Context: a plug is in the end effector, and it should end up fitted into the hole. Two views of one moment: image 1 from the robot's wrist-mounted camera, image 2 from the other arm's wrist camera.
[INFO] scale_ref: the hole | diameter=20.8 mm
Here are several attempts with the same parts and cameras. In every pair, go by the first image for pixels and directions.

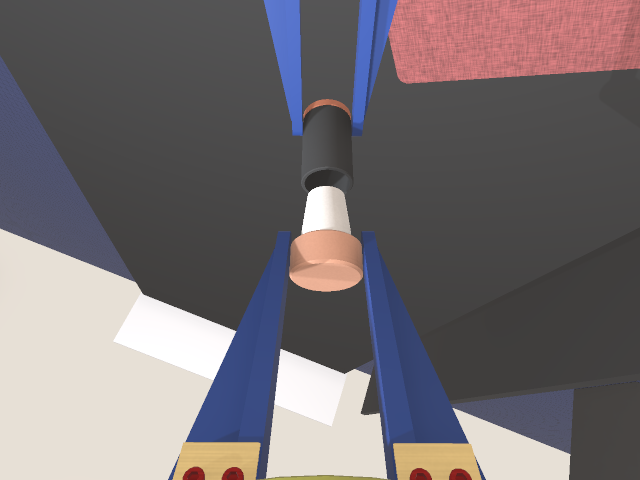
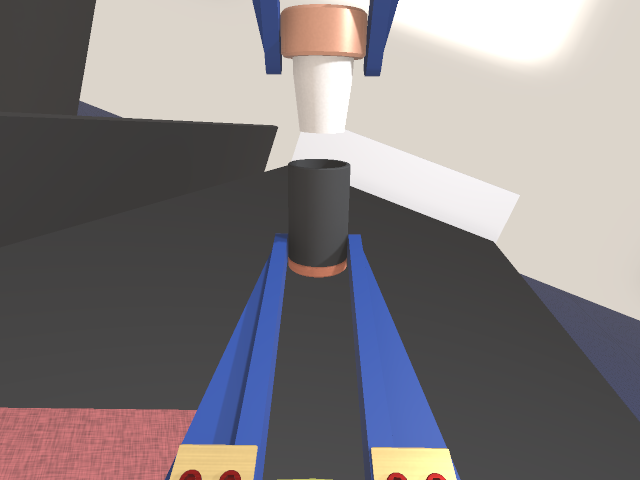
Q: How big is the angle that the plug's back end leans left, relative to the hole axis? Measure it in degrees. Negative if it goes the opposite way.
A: 0
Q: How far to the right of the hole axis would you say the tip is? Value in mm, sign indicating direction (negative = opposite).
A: -1
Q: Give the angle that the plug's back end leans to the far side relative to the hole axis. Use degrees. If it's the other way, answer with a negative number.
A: 0
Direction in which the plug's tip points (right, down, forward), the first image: [0.01, -0.87, 0.49]

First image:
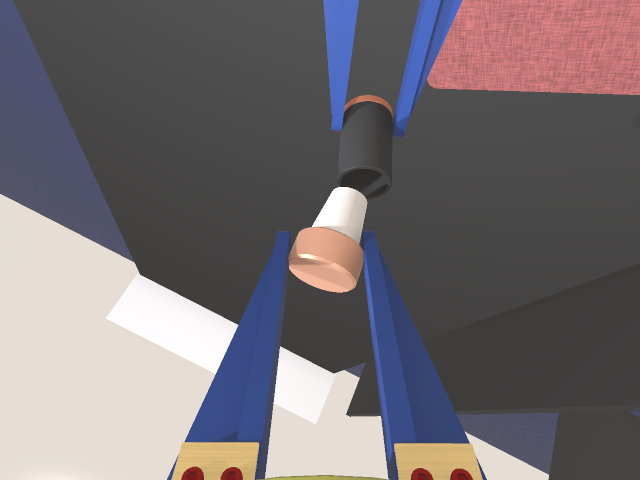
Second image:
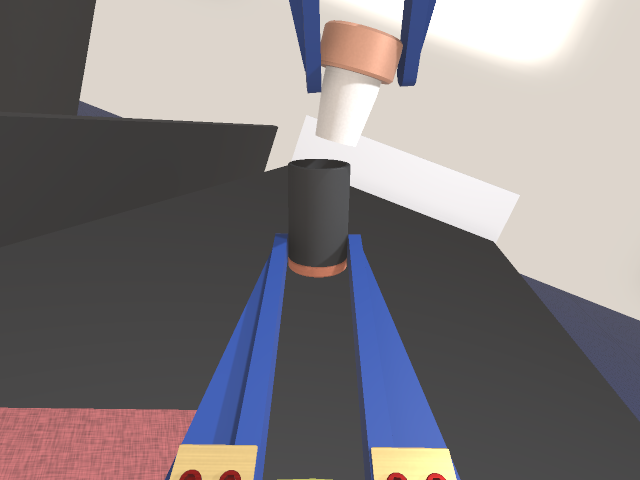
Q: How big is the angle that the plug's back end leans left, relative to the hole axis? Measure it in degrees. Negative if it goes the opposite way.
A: 14
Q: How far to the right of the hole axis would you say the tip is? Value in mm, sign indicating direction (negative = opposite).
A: -6
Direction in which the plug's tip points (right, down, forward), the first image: [0.33, -0.83, 0.45]

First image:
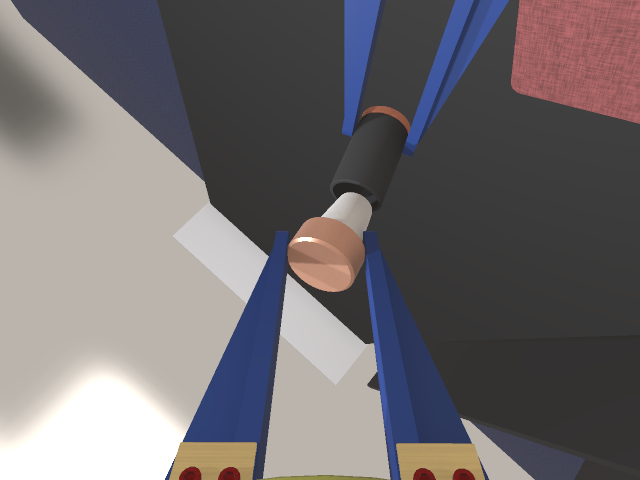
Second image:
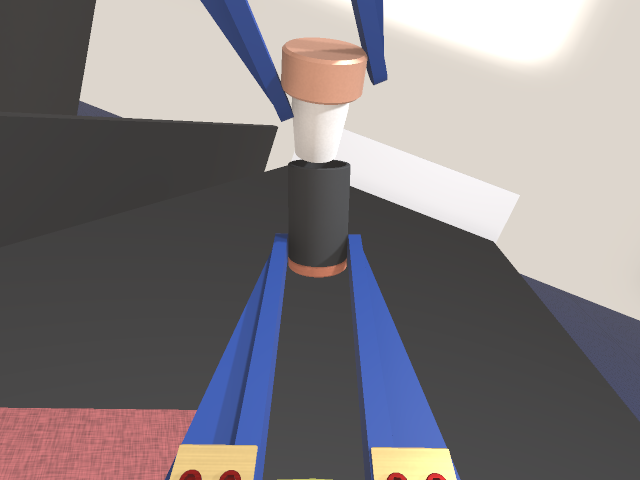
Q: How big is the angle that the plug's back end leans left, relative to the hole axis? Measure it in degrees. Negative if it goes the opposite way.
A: 6
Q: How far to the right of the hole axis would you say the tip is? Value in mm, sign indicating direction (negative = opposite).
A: 2
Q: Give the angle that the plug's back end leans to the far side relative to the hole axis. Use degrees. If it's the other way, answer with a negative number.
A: -18
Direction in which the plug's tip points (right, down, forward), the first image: [0.42, -0.65, 0.64]
